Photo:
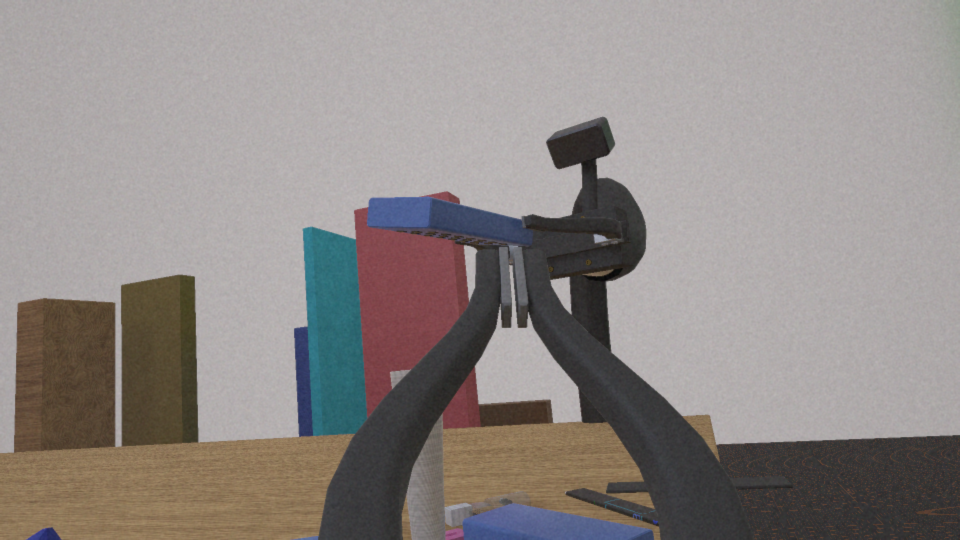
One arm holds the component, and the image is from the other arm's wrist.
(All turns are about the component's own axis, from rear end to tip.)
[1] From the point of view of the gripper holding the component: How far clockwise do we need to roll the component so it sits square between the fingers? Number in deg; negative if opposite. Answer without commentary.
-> 13
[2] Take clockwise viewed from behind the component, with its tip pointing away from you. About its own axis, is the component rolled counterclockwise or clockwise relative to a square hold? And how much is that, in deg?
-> 13° counterclockwise
